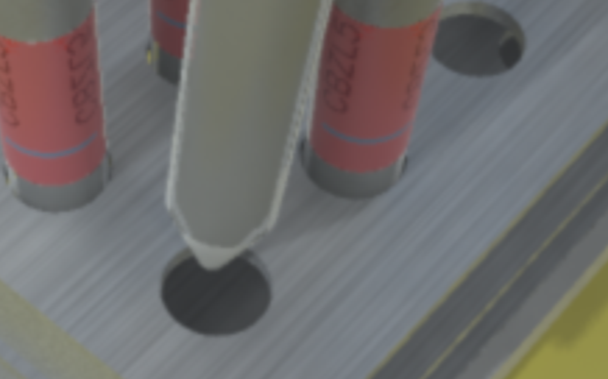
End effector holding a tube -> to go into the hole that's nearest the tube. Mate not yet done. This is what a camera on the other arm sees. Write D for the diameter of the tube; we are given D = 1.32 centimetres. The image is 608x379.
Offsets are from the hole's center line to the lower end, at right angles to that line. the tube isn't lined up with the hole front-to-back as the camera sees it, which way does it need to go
forward, toward the camera
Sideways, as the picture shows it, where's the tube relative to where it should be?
Too far left
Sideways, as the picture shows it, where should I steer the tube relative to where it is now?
Further right
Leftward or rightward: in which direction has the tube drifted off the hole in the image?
Leftward
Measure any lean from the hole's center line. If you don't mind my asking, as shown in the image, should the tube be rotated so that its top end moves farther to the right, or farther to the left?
Its top end should move 5° farther to the left.
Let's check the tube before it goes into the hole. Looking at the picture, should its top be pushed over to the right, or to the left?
Left
